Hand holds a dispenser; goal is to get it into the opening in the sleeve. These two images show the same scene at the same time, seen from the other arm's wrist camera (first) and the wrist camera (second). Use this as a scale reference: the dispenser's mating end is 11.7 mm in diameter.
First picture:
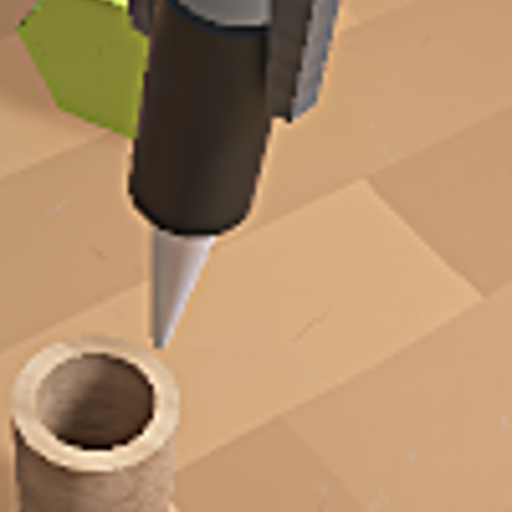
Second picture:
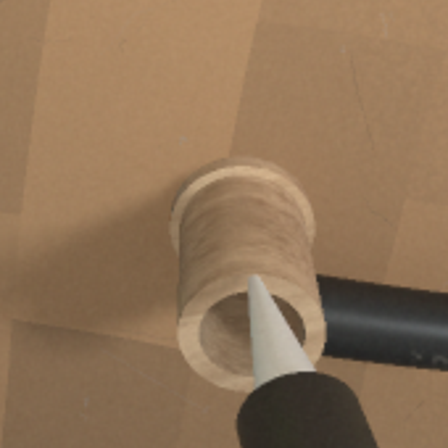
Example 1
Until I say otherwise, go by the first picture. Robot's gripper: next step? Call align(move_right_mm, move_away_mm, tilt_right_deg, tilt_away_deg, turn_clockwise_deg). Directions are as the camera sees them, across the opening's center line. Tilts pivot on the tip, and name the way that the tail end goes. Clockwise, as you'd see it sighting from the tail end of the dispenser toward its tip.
align(-9.9, -9.6, -4, 4, 0)
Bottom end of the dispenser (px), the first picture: (159, 343)
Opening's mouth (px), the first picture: (95, 401)
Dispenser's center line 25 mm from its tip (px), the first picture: (178, 250)
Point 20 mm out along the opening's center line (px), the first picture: (96, 321)
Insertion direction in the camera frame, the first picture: [-0.04, 0.63, 0.78]
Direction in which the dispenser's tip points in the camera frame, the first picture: [-0.12, 0.57, 0.82]
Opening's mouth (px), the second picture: (252, 335)
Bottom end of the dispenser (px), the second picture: (254, 280)
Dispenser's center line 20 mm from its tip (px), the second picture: (274, 345)
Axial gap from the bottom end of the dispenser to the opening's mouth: 3.1 mm
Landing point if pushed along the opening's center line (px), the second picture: (253, 271)
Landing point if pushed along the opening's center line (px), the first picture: (158, 355)
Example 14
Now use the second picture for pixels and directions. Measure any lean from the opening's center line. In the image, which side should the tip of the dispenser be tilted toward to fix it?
Right
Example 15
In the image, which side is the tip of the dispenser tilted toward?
Left
